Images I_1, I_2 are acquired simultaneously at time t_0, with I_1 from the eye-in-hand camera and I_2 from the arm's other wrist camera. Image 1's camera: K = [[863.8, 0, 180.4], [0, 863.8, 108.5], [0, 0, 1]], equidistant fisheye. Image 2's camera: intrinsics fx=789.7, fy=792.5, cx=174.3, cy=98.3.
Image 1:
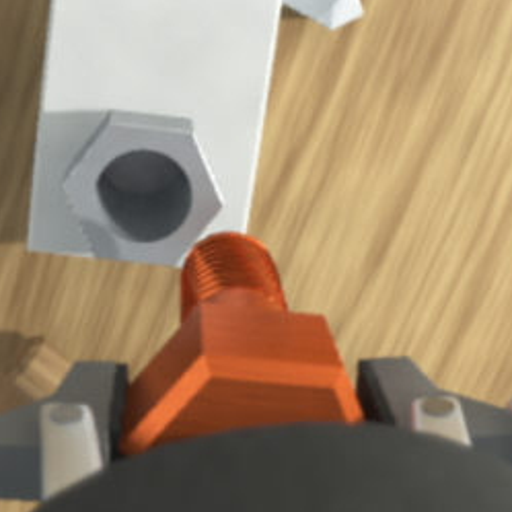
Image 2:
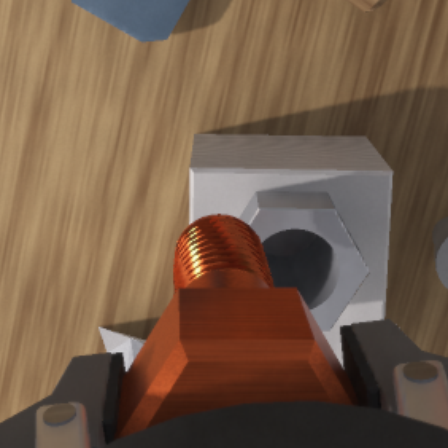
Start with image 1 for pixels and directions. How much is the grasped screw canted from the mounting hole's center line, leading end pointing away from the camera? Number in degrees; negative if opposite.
1.2
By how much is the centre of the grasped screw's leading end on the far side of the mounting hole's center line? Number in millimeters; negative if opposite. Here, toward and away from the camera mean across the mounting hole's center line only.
14.6
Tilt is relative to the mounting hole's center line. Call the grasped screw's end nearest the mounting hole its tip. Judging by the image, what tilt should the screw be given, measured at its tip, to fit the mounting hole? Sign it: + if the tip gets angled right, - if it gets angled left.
-2.8°
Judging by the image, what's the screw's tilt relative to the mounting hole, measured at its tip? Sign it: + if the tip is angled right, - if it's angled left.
2.8°
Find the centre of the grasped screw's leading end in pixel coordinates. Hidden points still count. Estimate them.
(228, 274)
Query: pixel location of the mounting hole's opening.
(143, 197)
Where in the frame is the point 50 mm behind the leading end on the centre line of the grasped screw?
(245, 398)
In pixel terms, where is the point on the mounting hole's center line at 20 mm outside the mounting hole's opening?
(144, 228)
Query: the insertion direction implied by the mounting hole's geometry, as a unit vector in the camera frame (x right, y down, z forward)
[-0.05, -0.21, 0.98]
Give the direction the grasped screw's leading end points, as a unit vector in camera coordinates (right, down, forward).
[0.00, -0.19, 0.98]
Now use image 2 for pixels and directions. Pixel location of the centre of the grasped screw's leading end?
(218, 254)
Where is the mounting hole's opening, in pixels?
(294, 271)
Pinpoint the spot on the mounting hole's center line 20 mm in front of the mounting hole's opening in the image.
(303, 308)
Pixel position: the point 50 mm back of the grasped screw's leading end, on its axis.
(235, 377)
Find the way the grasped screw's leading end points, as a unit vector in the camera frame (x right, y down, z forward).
[0.00, -0.19, 0.98]
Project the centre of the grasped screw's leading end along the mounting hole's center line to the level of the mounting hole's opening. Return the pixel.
(218, 230)
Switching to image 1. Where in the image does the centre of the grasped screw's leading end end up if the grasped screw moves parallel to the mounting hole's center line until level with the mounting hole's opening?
(221, 248)
